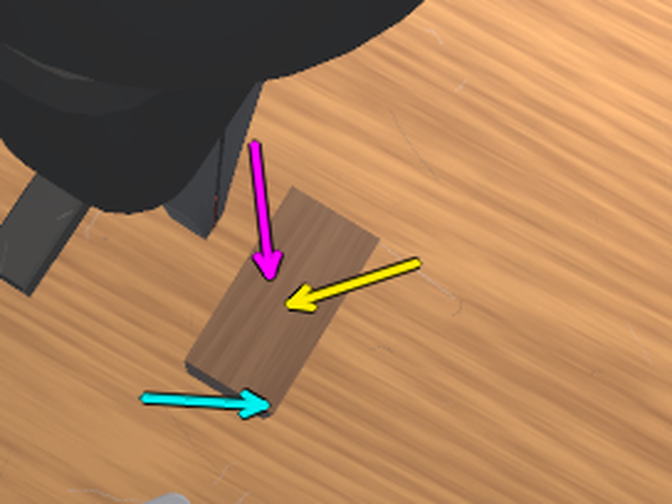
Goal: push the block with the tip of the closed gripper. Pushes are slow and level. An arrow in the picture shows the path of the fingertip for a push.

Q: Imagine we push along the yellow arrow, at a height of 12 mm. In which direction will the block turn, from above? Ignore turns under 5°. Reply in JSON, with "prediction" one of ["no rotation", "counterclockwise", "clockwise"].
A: {"prediction": "counterclockwise"}
